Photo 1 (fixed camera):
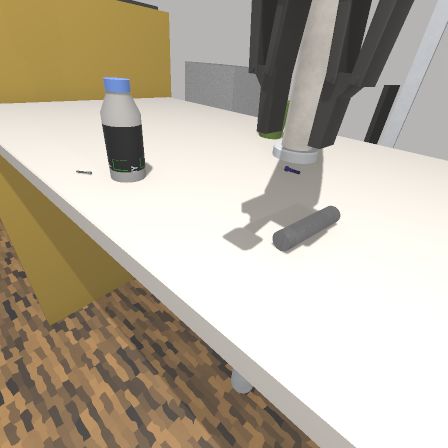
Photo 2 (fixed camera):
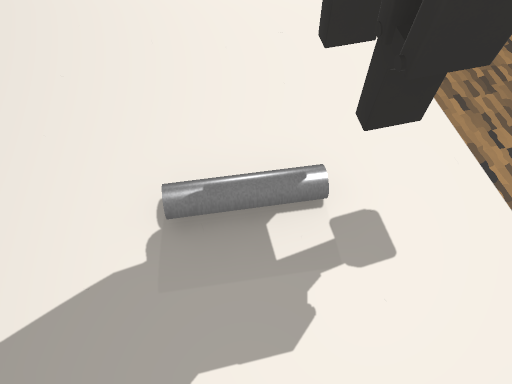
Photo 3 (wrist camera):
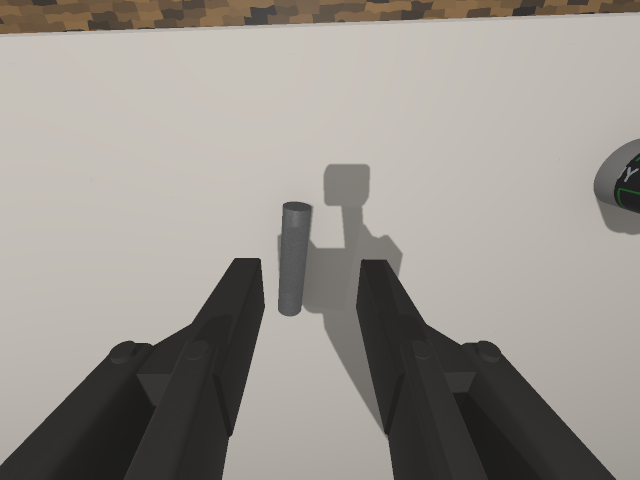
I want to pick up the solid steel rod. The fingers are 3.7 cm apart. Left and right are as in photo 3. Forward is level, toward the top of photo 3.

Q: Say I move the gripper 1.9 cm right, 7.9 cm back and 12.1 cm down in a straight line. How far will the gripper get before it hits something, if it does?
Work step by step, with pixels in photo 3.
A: Path of the gripper's tip: (310, 284) to (332, 275)
Height above the table: 10.7 cm to -1.5 cm
After 10.4 cm, a finger hits the solid steel rod at (293, 265).
Answer: About 10.4 cm
